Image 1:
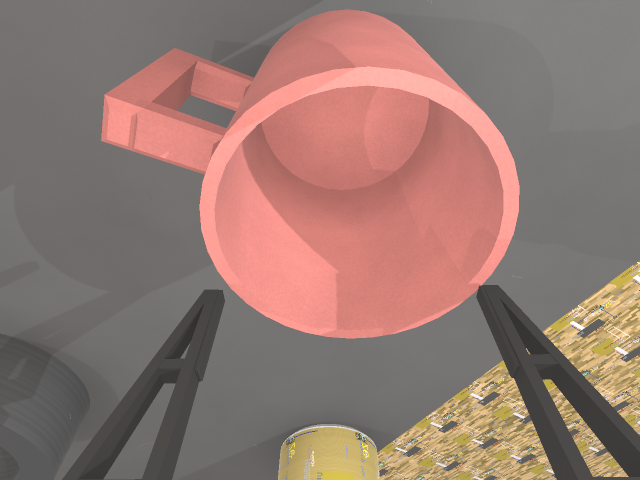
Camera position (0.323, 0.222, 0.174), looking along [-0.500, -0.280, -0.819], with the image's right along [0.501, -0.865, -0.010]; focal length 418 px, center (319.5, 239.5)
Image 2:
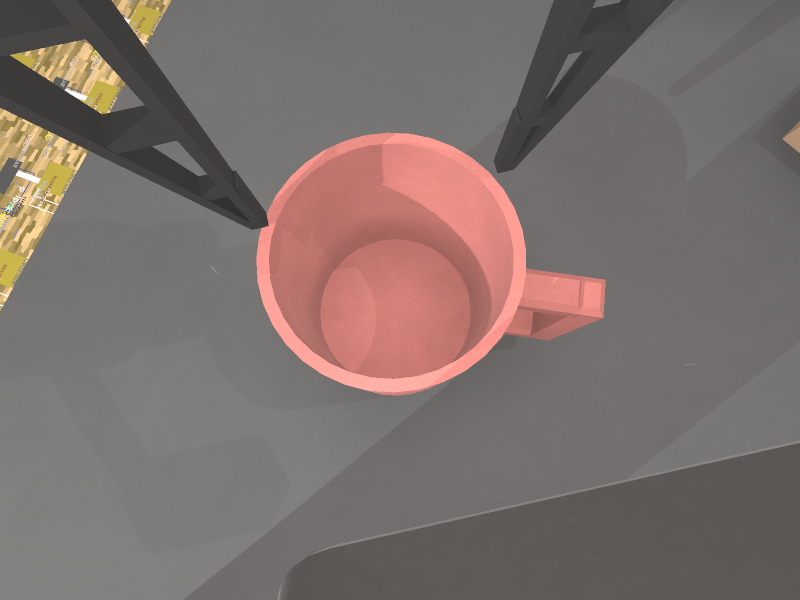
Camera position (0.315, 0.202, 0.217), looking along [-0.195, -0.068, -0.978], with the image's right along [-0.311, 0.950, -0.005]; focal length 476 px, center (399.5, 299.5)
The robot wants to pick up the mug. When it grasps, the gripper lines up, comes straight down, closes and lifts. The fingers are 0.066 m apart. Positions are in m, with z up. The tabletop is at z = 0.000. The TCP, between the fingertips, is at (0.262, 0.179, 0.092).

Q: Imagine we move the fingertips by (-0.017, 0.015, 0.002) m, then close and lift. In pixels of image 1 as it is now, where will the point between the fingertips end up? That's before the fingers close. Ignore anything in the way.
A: (267, 316)

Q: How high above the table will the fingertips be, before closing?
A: 0.094 m

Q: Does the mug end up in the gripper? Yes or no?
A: No

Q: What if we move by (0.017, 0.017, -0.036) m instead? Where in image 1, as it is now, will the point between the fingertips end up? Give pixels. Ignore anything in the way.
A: (327, 153)

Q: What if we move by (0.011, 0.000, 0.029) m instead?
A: (389, 358)
